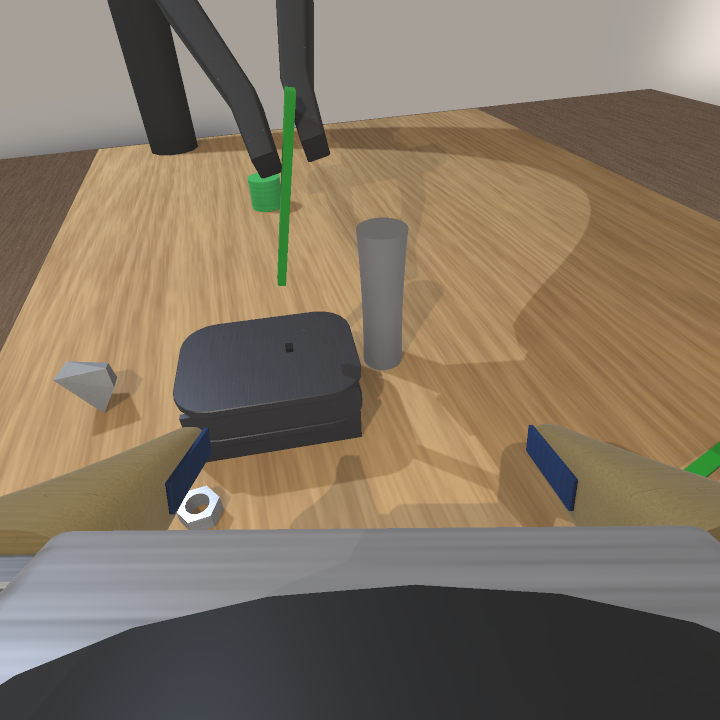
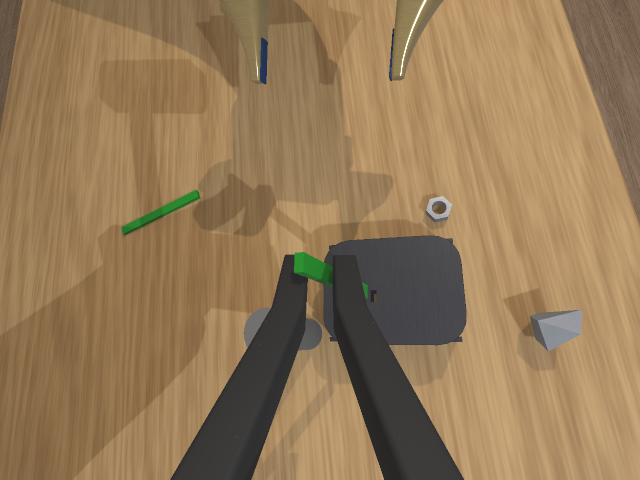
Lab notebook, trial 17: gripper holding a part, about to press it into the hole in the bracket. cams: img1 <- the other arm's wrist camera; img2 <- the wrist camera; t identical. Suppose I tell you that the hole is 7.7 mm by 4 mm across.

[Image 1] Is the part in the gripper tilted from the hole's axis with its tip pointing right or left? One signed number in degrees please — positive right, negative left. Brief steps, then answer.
Tip at (281, 281)
50 mm back along its center line: (286, 171)
If it were straight, that would be at (263, 170)
The difference has a component of 22.2 px right
At about 2.56 px/mm, that's 22.2 / 2.56 = 8.7 mm
Its rear end leans asin(8.7 / 50) = 10° that way, so its tip points left
=> -10
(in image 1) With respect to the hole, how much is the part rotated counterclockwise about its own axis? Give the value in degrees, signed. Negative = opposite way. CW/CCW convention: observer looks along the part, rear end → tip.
-1
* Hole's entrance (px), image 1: (289, 347)
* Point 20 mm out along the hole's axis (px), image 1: (283, 314)
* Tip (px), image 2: (364, 291)
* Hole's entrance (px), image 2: (373, 296)
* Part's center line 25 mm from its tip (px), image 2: (348, 284)
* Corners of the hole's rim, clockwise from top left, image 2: (370, 290), (376, 289), (376, 302), (370, 302)
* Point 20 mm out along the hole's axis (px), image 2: (370, 292)
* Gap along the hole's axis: 36.9 mm
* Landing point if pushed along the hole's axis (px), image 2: (371, 298)
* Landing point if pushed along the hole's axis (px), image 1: (291, 345)
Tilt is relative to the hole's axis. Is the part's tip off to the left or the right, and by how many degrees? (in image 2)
The right, 10°
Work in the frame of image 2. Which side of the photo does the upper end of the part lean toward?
The left.
